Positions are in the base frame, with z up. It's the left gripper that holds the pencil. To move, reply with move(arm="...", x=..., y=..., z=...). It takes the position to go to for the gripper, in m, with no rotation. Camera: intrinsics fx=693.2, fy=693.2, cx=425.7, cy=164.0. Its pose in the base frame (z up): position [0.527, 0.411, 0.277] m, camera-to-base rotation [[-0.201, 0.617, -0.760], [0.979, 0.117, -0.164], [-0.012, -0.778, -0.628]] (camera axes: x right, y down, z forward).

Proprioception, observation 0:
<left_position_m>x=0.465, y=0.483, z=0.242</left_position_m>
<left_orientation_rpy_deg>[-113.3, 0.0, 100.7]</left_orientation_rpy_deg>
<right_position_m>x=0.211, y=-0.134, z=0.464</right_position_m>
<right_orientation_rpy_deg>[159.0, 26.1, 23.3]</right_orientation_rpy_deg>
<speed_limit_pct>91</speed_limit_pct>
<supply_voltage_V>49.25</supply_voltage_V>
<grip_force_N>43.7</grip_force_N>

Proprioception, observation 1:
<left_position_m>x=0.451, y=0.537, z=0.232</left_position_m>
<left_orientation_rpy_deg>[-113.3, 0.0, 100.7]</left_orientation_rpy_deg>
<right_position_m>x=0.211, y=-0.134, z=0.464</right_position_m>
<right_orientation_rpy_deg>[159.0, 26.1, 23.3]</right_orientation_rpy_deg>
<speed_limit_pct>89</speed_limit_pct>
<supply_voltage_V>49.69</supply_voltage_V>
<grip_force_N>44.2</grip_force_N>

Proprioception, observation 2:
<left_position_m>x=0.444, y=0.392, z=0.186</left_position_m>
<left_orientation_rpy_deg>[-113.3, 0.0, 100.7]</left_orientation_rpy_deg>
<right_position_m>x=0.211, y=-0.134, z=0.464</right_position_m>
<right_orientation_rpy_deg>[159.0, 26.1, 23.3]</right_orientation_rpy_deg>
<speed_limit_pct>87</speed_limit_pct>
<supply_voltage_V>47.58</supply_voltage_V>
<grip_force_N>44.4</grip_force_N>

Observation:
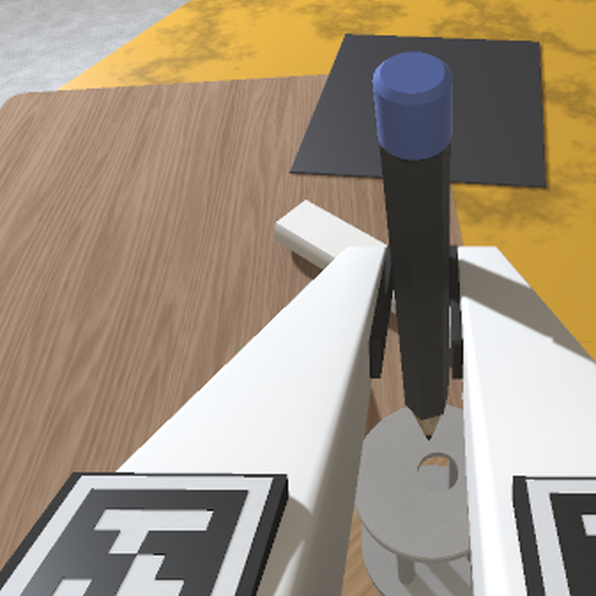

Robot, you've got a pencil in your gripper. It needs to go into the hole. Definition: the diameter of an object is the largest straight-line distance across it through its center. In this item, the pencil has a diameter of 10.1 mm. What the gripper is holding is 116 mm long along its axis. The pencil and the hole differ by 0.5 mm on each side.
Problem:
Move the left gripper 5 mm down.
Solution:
move(arm="left", x=0.444, y=0.392, z=0.181)
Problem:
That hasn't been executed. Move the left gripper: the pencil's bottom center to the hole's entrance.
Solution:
move(arm="left", x=0.442, y=0.394, z=0.166)
